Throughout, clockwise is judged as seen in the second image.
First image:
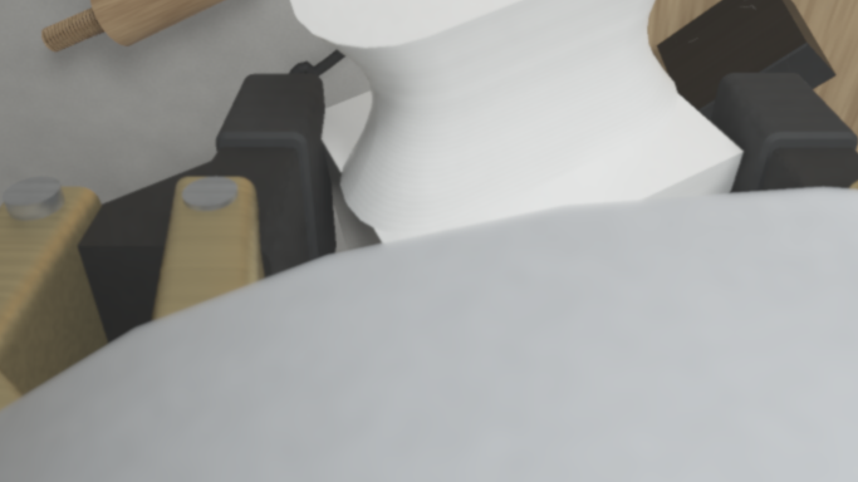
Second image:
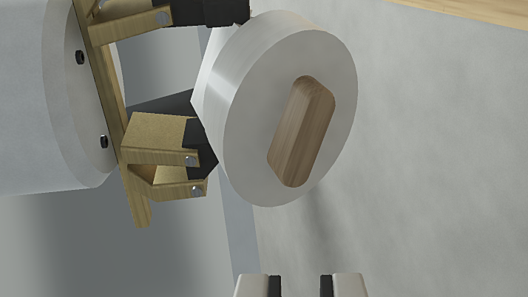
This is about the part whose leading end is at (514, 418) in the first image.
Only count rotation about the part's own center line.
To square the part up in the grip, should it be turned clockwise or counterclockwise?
Counterclockwise
